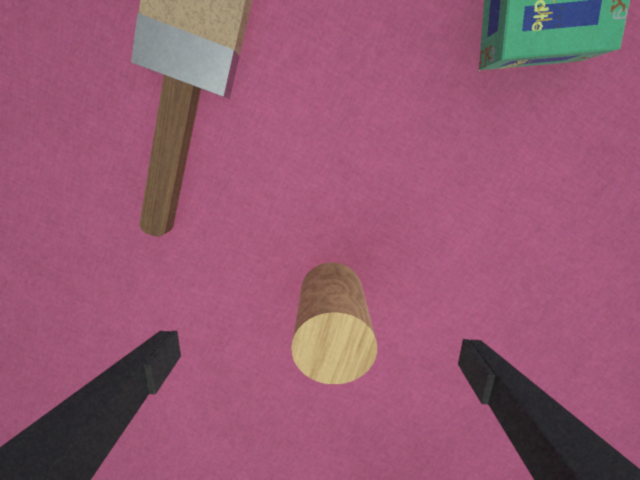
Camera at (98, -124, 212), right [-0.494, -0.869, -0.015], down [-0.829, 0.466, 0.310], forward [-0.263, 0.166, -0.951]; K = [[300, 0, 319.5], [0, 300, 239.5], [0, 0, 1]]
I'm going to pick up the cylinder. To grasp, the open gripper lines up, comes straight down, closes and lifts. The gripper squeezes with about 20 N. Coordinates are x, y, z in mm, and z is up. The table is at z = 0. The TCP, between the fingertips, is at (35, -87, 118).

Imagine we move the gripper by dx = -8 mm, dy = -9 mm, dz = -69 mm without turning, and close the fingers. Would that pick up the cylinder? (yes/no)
no

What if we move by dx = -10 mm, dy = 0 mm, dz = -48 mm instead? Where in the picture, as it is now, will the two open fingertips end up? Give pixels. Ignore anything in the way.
(232, 299) and (427, 305)

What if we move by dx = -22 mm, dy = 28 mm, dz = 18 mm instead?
(132, 455) and (429, 464)

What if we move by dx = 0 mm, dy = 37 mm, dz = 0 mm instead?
(105, 381) and (369, 389)

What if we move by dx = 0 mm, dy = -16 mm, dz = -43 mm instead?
(244, 275) and (452, 281)

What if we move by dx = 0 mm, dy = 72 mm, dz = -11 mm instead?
(65, 392) and (297, 399)

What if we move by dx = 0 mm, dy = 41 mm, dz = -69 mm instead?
(178, 299) and (348, 304)

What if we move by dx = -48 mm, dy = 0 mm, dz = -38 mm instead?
(267, 364) and (462, 370)

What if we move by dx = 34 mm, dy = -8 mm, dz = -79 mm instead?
(216, 210) and (394, 214)
